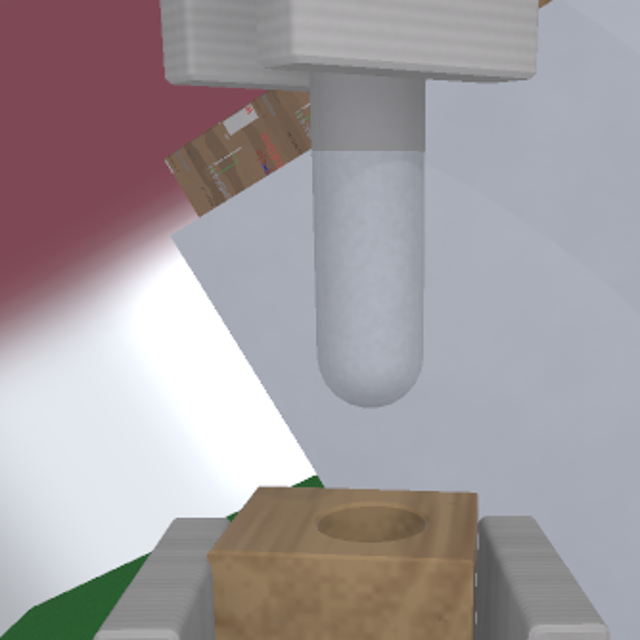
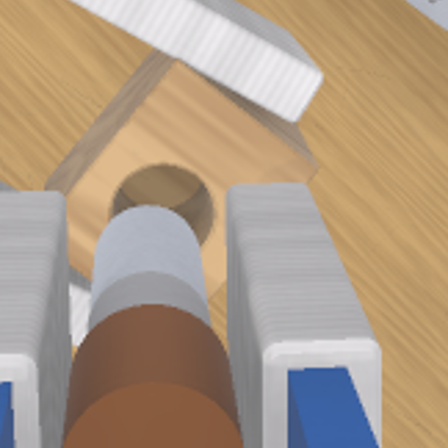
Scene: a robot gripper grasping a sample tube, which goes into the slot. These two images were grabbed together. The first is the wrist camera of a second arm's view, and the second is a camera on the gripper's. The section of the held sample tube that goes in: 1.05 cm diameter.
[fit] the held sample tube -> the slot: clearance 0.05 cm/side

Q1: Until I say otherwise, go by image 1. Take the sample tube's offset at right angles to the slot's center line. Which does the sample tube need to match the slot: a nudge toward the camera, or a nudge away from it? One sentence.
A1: It needs a nudge away from the camera.

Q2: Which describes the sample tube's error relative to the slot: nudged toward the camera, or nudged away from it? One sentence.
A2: It's nudged toward the camera.

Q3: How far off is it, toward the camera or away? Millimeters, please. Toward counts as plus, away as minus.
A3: +2 mm
